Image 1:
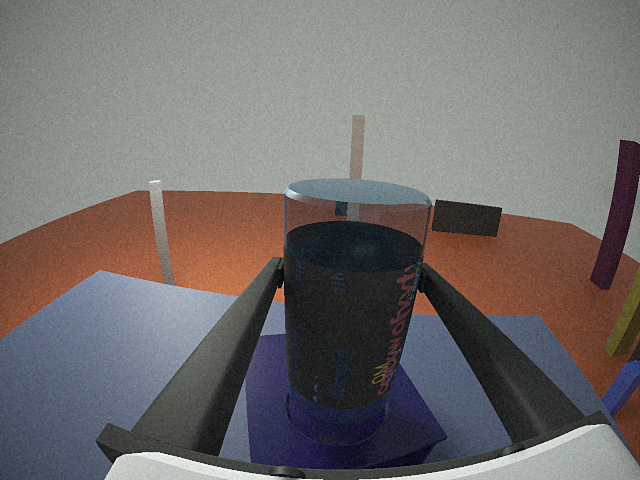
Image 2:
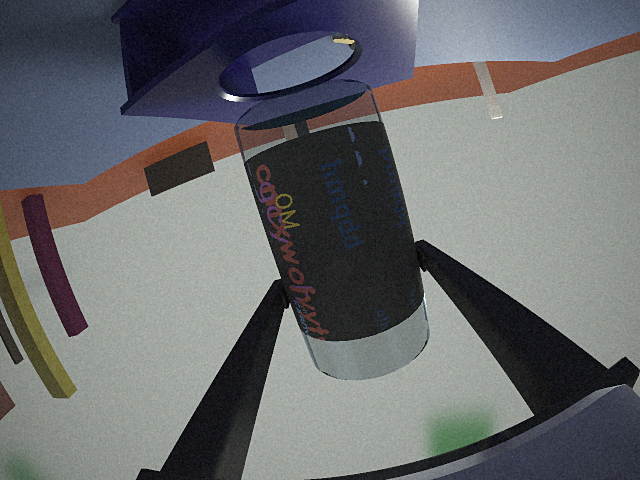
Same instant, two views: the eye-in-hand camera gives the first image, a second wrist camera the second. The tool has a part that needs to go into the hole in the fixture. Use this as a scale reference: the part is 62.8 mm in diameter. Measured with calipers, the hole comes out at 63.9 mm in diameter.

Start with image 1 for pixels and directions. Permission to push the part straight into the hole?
Yes. It's lined up and straight, so guide it straight in.
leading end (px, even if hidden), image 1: (339, 385)
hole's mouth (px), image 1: (337, 403)
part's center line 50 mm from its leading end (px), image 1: (346, 322)
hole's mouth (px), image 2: (290, 71)
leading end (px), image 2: (302, 107)
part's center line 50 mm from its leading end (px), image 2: (334, 214)
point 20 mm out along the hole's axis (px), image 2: (302, 110)
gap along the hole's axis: 18.5 mm
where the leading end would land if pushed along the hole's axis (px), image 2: (291, 71)
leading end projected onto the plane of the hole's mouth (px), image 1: (336, 403)
